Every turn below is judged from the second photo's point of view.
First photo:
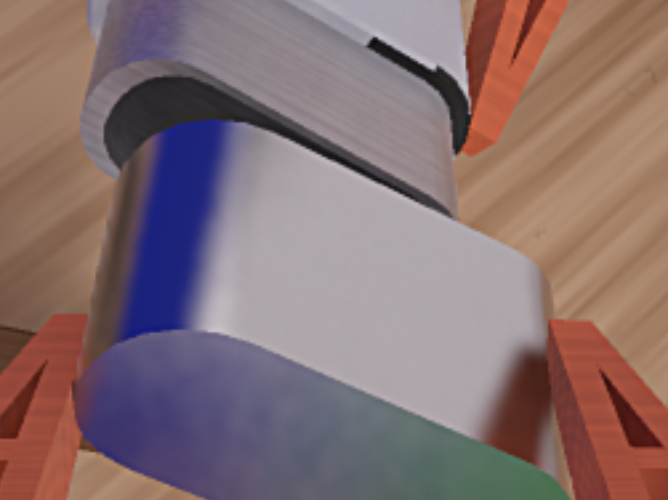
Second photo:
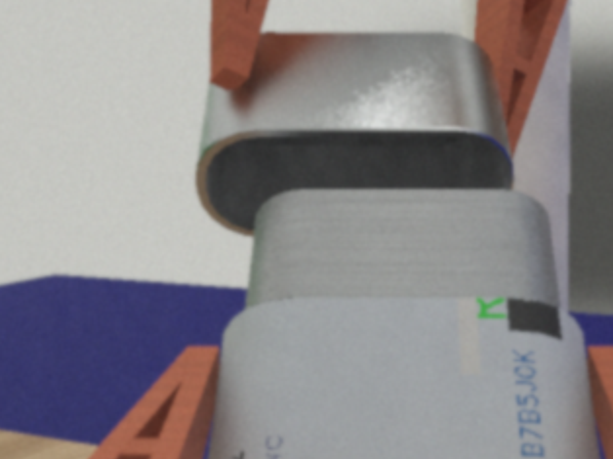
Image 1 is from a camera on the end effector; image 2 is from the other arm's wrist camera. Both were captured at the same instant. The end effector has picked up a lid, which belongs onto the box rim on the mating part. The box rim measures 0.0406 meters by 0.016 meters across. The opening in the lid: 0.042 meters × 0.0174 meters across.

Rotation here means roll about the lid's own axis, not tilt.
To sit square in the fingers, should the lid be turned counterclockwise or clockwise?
Clockwise
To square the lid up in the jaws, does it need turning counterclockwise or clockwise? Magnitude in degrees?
Clockwise, 31°
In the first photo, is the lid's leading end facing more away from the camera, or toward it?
Away
